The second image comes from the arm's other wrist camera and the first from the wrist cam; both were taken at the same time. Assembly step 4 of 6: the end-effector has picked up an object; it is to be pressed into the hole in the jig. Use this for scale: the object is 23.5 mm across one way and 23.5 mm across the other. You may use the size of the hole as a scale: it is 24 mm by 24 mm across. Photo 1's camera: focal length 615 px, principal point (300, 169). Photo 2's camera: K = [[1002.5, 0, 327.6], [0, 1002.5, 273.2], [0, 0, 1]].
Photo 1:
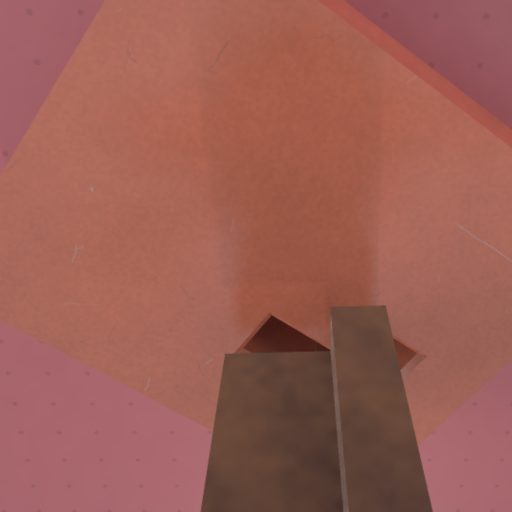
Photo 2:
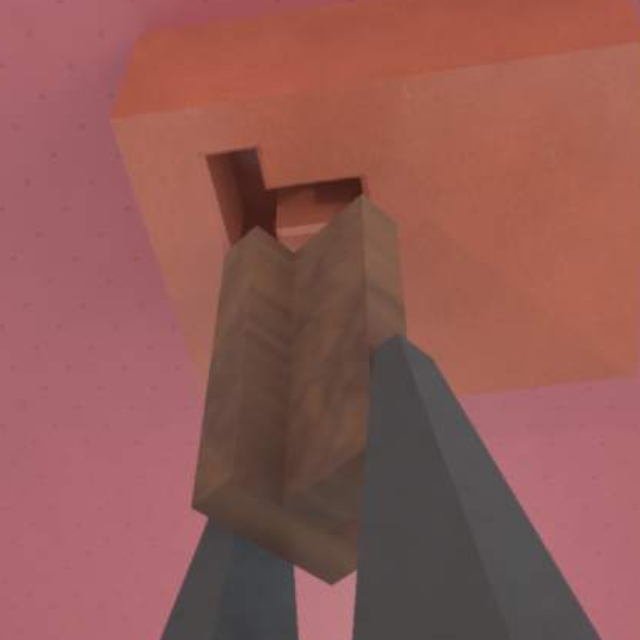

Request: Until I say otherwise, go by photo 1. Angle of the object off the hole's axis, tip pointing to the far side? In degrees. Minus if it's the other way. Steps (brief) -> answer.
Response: If it were straight, the object would be seen about 41° from end-on
It's seen about 41° from end-on
Its tail end leans 41 - 41 = 0°
So: 0
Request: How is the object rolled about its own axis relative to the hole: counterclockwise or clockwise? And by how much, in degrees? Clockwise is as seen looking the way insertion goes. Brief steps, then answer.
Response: Across its tip, its midline runs from (226, 374) to (383, 370)
Matched to the hole, that would run from (240, 334) to (365, 407)
So it's rolled about 38° counterclockwise
So: Counterclockwise, 38°
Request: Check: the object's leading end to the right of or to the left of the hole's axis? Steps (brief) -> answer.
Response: Tip at (304, 372), hole at (316, 370)
Gap along the axis ≈ 7.5 mm
Pushed straight in, it lands at (304, 339)
Its miss has a component of 11.2 px left
Scale that way ≈ 6.11 px/mm
Offset = 11.2 / 6.11 = 1.8 mm
So: Left
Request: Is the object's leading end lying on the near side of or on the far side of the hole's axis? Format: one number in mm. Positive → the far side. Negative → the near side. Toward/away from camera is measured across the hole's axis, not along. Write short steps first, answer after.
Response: Photo 1: tip at (304, 372), hole at (316, 370)
Photo 2: tip at (327, 251), hole at (292, 210)
Let g be the gap along the axis, d the offset away from photo 1's camera, and s the offset to the right in photo 1
s ≈ -1.8 mm
In photo 1 it looks 0.2 mm out along the axis: 0.66 g + 0.75 d + 0.01 s = 0.2
In photo 2 it looks 6.4 mm out along the axis: 0.57 g - 0.51 d + 0.64 s = 6.4
Solving: g = 7.6 mm, d = -6.4 mm
So: -6.4
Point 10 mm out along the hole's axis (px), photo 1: (318, 416)
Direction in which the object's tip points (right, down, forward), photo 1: [-0.01, -0.39, 0.92]
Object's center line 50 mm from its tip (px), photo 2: (327, 499)
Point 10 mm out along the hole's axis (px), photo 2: (290, 246)
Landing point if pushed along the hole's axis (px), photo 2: (327, 224)
